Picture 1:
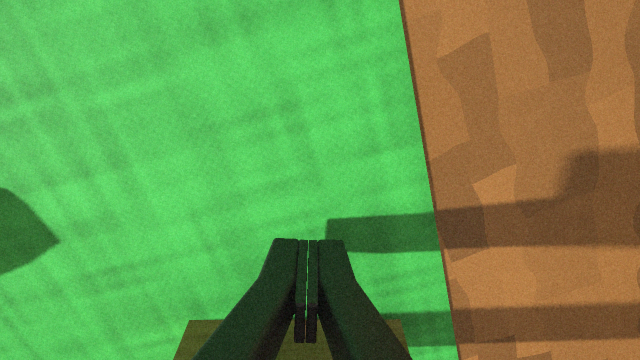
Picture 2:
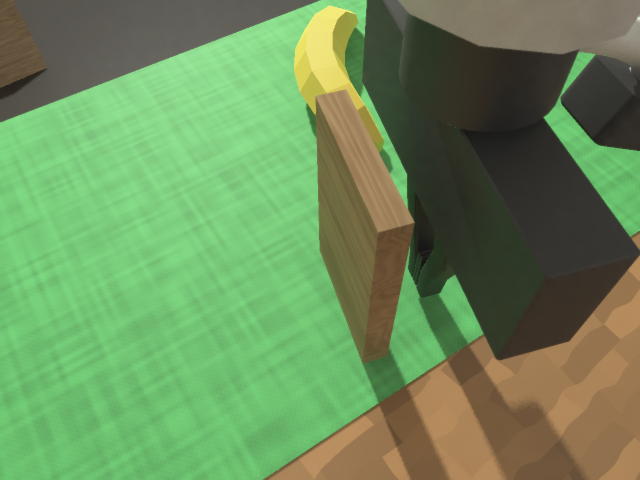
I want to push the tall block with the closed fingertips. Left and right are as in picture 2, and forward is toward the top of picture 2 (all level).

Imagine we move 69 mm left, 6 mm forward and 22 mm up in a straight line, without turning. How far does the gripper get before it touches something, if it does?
About 19 mm
